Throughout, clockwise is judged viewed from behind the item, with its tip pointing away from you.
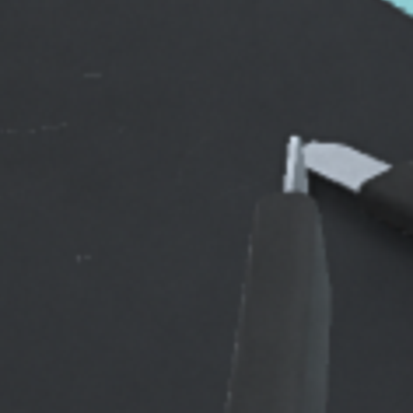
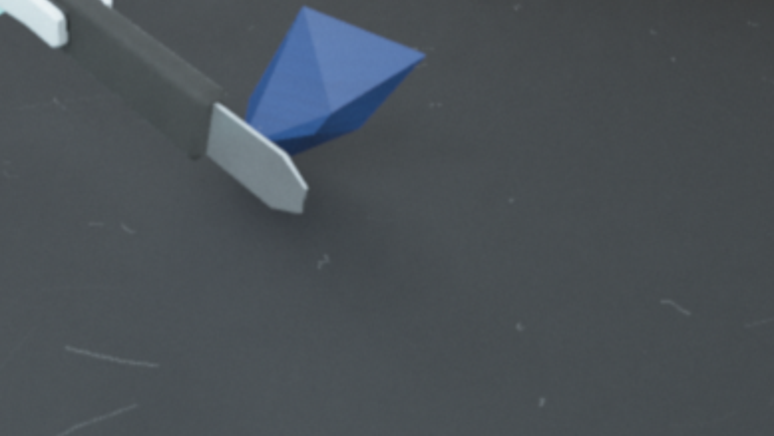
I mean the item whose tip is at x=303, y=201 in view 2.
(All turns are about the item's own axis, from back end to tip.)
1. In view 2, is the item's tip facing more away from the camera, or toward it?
toward
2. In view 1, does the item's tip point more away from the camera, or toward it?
away
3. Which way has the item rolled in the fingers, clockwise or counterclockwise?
counterclockwise
